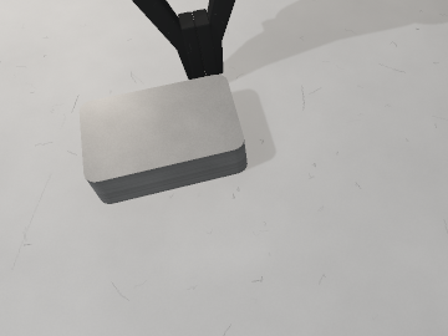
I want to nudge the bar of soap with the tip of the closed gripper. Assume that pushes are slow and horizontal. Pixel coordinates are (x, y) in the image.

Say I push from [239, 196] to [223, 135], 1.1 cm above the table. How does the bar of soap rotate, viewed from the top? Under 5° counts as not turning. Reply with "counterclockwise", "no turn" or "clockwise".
counterclockwise
